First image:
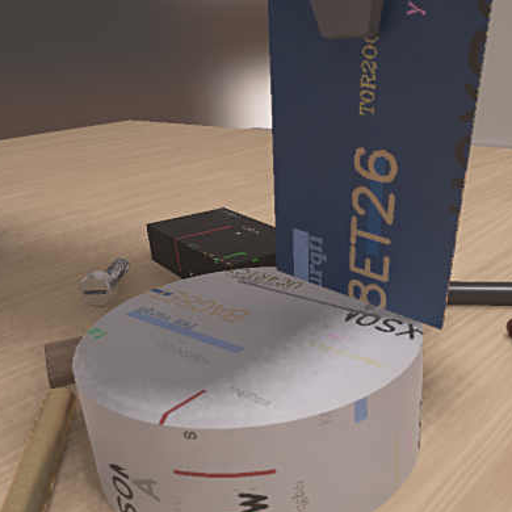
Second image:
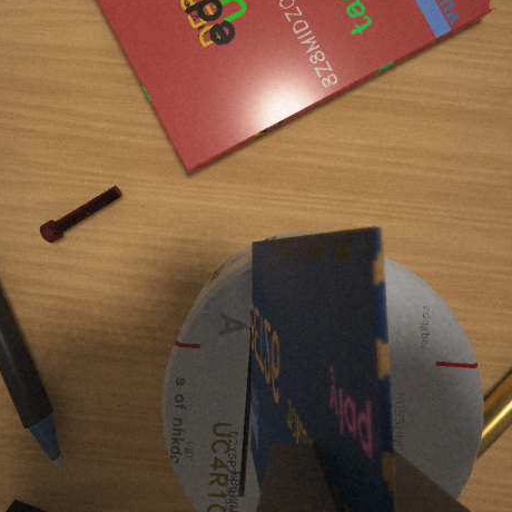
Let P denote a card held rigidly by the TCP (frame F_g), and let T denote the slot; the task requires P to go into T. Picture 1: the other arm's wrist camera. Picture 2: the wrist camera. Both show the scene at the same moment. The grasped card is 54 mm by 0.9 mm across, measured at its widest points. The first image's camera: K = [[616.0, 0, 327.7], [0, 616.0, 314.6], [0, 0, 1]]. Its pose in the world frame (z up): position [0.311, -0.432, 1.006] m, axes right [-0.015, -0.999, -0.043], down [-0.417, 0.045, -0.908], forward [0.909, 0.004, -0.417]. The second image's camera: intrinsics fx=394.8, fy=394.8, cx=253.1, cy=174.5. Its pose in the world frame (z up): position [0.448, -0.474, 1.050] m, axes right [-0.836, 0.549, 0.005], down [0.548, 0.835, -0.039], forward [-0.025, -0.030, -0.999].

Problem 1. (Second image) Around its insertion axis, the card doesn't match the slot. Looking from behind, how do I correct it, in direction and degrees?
Clockwise by 3°

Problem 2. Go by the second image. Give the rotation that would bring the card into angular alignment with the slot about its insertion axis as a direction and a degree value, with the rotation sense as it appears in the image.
clockwise 3 deg

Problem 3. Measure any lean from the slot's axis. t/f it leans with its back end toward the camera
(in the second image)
true

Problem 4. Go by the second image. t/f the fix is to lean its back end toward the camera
false

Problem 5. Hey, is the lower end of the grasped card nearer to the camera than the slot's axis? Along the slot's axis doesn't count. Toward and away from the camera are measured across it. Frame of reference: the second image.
Yes

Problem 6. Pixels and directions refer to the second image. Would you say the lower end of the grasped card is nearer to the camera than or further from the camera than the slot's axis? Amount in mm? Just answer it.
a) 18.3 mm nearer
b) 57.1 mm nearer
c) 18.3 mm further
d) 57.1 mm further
a

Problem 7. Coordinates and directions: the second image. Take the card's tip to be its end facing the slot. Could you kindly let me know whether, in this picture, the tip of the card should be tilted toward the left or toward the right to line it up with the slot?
The tip should be tilted toward the right.

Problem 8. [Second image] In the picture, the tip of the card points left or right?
left
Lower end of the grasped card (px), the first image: (354, 298)
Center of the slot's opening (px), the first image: (304, 298)
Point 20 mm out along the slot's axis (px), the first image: (300, 234)
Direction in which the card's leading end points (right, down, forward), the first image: [-0.02, 0.83, 0.56]
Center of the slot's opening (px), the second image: (248, 399)
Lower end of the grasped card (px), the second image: (253, 340)
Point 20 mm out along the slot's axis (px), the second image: (247, 443)
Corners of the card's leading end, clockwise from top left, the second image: (252, 246), (255, 246), (253, 441), (250, 441)
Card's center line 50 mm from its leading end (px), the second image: (289, 413)
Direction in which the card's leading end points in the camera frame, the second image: [-0.11, 0.18, 0.98]
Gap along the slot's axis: 4.0 mm
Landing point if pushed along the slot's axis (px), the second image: (252, 334)
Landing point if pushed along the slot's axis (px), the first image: (354, 311)

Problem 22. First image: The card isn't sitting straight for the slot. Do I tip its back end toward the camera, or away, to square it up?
Away

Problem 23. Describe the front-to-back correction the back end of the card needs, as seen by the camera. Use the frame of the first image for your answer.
Leaning away from the camera

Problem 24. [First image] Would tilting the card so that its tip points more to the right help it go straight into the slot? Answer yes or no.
yes

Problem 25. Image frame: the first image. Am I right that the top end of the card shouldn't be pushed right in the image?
Yes
